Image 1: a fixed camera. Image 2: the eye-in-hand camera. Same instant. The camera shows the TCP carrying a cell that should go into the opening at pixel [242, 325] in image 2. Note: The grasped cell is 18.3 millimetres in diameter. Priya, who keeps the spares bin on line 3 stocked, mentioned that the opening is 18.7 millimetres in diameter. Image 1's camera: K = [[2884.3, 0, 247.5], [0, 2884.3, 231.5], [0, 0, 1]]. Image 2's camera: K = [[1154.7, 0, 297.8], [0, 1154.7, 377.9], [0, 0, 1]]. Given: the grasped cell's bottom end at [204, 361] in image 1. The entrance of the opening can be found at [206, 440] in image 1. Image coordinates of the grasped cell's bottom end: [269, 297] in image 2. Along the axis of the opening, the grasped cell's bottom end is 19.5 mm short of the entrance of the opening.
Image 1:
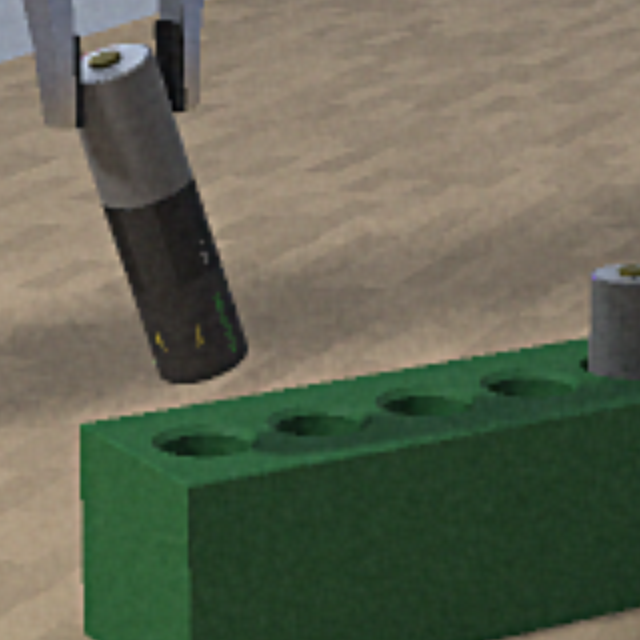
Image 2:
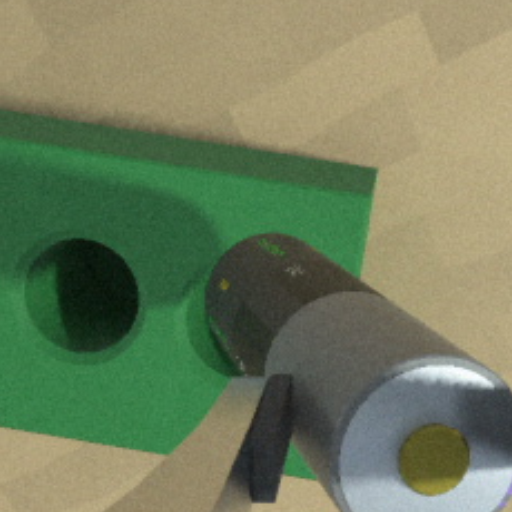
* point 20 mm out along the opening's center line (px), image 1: [204, 344]
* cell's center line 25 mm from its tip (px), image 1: [167, 250]
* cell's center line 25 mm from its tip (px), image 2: [314, 342]
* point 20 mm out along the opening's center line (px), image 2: [223, 356]
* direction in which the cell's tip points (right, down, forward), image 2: [-0.24, -0.28, 0.93]
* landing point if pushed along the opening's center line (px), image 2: [283, 272]
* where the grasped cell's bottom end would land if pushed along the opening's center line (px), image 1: [205, 456]
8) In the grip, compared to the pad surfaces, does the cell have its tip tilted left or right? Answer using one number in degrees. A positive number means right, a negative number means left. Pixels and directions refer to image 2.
-19
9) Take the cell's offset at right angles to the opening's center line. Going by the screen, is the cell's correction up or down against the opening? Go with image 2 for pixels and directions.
The correction is down on the screen.
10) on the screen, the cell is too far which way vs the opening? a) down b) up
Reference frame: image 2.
b
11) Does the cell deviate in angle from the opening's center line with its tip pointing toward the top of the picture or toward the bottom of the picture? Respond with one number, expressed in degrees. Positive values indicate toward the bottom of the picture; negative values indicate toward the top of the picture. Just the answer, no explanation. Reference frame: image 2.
-1
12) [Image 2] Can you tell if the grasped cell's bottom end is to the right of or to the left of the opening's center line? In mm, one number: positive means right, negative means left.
7
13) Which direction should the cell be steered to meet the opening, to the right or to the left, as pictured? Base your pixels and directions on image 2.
It should be steered to the left.
